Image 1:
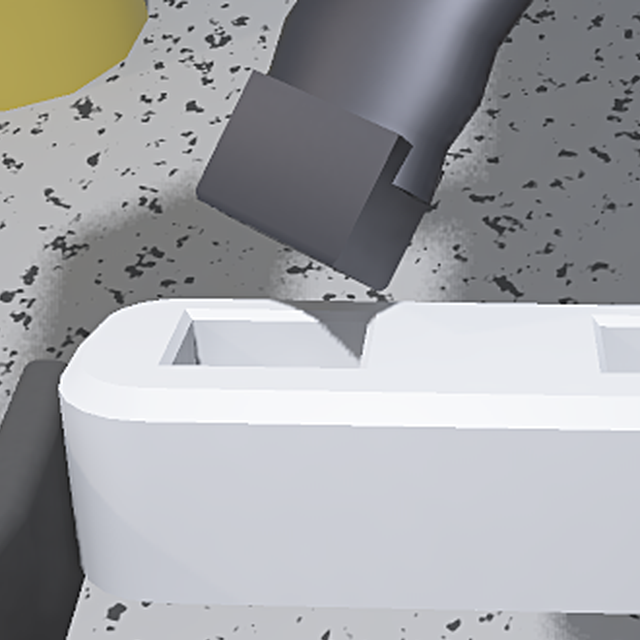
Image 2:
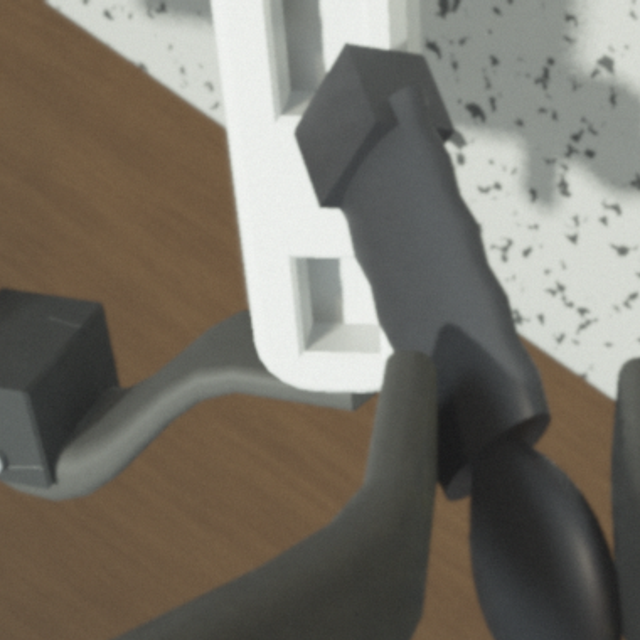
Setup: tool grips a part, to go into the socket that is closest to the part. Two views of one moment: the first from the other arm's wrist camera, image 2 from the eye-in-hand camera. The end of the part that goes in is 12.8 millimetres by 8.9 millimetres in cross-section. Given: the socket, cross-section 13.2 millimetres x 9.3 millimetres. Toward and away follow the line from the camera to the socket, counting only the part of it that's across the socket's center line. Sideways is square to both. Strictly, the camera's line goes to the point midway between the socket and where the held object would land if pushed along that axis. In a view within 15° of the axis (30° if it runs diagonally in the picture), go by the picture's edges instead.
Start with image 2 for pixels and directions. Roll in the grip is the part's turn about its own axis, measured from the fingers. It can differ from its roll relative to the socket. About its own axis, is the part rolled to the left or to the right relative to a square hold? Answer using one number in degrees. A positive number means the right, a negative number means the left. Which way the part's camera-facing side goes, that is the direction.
33

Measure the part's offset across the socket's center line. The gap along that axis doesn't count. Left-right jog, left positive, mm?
4 mm

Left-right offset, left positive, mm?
-4 mm

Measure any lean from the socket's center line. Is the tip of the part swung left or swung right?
It's swung left.

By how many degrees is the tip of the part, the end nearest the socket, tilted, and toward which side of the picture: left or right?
30° to the left

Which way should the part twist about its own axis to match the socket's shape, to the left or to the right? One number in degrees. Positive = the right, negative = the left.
-27

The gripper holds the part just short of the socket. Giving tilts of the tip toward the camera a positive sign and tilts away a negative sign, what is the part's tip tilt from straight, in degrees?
+19°
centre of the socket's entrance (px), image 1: (271, 337)
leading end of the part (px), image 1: (289, 246)
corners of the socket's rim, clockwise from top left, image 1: (191, 311), (368, 314), (358, 364), (168, 361)
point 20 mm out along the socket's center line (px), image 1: (257, 55)
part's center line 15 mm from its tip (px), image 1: (381, 58)
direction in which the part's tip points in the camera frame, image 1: [-0.45, 0.89, 0.08]
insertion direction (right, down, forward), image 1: [0.00, 0.88, 0.48]
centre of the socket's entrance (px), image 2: (318, 59)
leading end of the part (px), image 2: (356, 91)
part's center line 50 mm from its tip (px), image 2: (527, 538)
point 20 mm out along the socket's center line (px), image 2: (286, 147)
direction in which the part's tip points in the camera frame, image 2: [-0.33, -0.86, 0.39]
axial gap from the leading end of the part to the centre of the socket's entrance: 5 mm
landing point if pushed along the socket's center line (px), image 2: (362, 69)
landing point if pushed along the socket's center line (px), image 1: (292, 314)

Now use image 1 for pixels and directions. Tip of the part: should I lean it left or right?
Right.

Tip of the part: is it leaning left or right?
Left.
